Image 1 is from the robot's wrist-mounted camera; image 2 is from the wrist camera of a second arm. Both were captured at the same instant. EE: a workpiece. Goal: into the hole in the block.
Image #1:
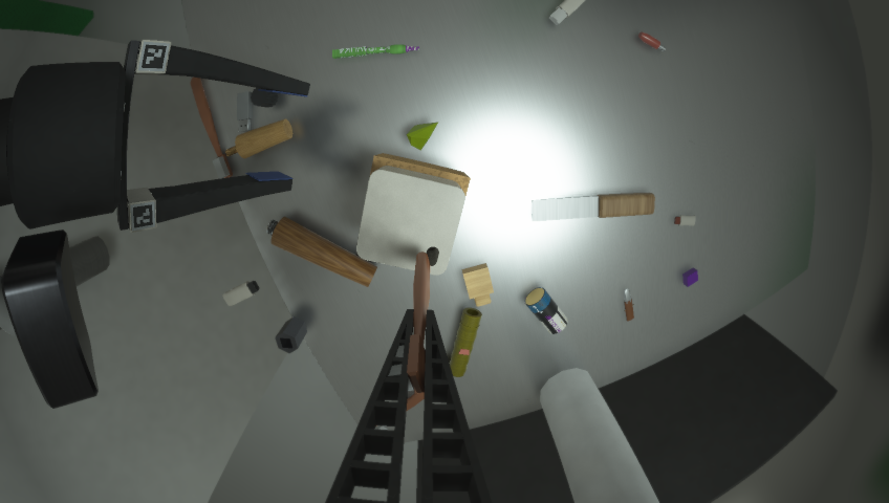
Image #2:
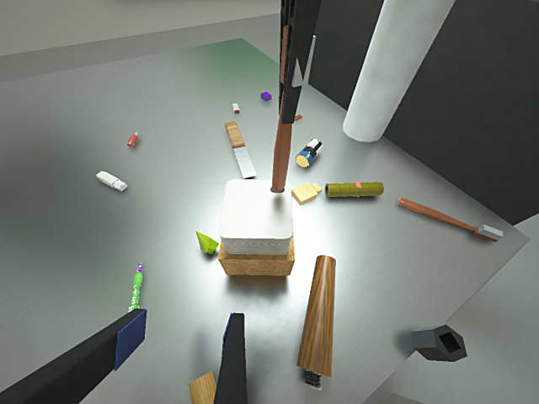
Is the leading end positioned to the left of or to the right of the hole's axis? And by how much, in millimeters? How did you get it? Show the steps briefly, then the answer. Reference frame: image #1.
Leading end at (423,258), hole at (431,256)
Gap along the axis ≈ 7.8 mm
Pushed straight in, it lands at (423,255)
Its miss has a component of 8.3 px to the left
Scale that way ≈ 1.4 px/mm
Offset = 8.3 / 1.4 = 5.9 mm
Answer: Left, 5.9 mm

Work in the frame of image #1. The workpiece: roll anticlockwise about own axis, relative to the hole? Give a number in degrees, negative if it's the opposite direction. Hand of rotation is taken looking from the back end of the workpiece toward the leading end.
28

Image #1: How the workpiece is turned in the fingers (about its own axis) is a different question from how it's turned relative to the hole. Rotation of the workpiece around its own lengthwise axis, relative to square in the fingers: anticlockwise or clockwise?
Anticlockwise

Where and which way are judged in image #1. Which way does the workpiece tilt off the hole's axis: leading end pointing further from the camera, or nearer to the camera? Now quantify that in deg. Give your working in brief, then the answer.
If it were straight, the workpiece would be seen about 20° from end-on
It's seen about 22° from end-on
Its back end leans 22 - 20 = 2° further from the camera, so its leading end points nearer to the camera
Answer: Nearer, 2 deg
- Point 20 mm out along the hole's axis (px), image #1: (432,266)
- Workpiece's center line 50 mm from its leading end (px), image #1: (421,291)
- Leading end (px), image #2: (278,189)
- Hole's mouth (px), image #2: (277,189)
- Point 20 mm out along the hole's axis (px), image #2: (278,175)
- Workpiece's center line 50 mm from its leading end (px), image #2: (282,148)
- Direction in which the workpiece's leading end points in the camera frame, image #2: [-0.03, 0.58, 0.82]
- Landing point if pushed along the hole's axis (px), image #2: (277,194)

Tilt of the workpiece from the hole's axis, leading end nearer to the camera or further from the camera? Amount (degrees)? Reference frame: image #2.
0 deg

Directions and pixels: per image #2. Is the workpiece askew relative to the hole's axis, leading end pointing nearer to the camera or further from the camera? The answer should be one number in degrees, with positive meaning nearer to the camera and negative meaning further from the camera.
0
